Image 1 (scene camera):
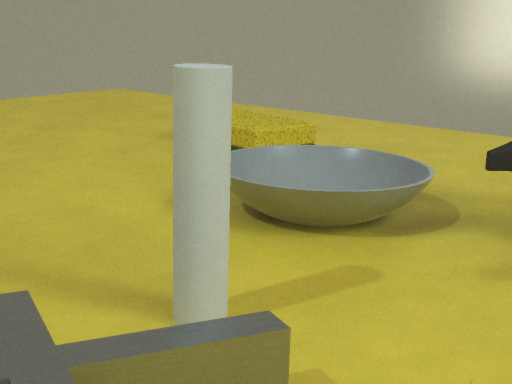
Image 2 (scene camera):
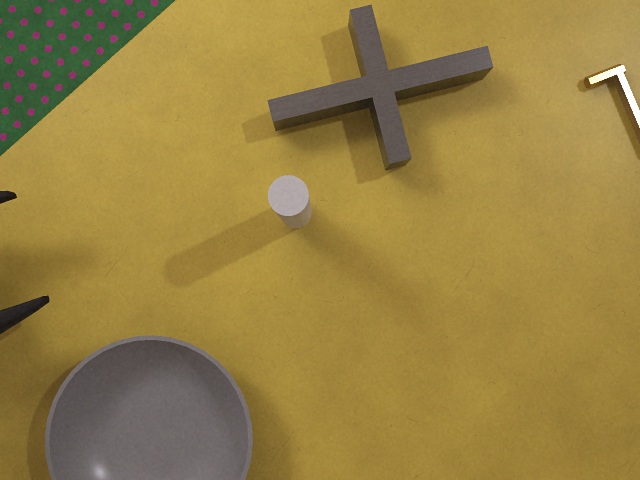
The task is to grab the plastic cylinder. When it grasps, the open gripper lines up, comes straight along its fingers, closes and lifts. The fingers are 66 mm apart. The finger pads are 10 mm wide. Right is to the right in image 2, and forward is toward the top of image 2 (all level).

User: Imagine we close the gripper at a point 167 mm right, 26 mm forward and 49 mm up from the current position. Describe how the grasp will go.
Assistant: It's held firmly, and lifts cleanly.
